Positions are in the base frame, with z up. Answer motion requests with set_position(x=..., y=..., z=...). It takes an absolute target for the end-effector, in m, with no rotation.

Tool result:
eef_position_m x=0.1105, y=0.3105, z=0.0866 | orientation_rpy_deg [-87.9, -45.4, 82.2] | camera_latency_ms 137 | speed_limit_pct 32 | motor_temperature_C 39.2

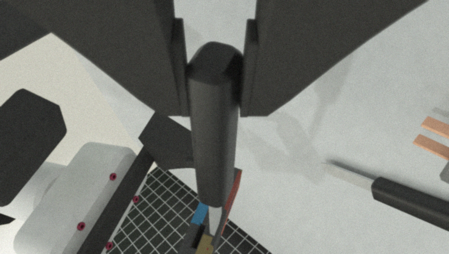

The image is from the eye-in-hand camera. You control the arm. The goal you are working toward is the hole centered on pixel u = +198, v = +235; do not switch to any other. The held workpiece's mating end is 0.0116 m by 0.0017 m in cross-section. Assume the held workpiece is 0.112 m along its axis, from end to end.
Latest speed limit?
32%
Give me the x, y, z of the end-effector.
x=0.1105, y=0.3105, z=0.0866
